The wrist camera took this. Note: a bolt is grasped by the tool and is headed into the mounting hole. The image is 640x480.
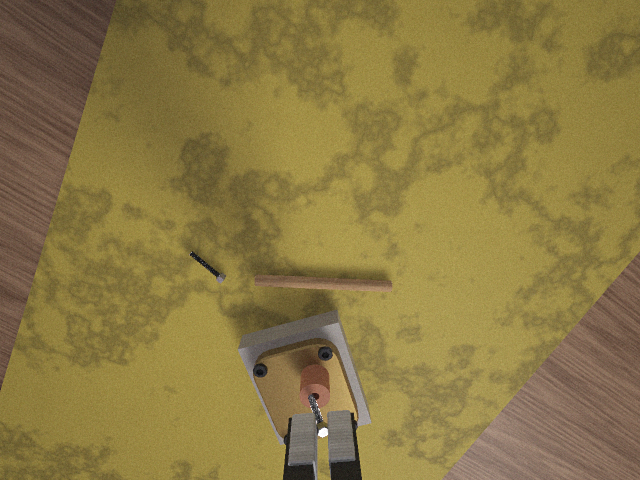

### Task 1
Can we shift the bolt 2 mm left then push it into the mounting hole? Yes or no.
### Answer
No. That move goes the wrong way. Swing the bolt's rear end 15° left, pivoting on its tip. Move the bolt 2 mm right. Then slide it straight in.
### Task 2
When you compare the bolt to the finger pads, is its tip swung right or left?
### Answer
Left
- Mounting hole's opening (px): (314, 396)
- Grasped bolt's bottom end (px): (310, 396)
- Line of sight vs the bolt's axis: 43°
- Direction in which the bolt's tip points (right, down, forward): [-0.27, -0.28, 0.92]
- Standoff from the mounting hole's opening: 1 mm
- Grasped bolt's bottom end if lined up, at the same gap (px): (314, 397)
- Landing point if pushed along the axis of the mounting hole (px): (310, 396)
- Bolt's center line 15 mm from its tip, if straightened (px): (310, 424)
